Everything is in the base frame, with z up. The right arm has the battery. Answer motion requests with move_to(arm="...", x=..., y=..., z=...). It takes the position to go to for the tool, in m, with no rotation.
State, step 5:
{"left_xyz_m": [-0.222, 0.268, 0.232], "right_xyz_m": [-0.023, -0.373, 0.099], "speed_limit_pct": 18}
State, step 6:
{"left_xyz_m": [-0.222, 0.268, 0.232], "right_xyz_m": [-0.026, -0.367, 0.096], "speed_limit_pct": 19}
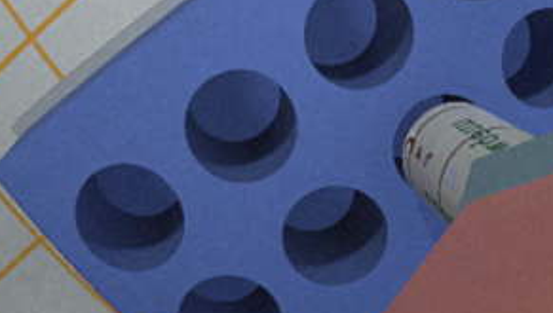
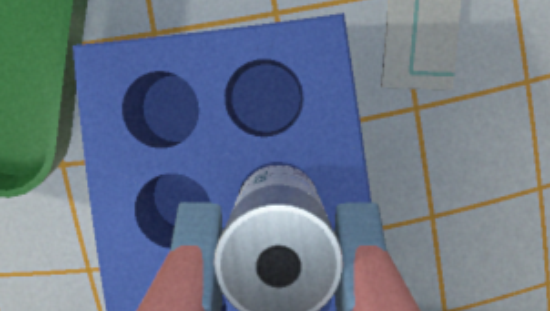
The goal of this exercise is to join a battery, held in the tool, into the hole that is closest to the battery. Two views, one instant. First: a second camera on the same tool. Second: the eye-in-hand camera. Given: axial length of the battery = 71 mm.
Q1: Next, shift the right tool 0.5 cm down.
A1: move_to(arm="right", x=-0.026, y=-0.367, z=0.091)
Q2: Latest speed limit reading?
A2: 19%
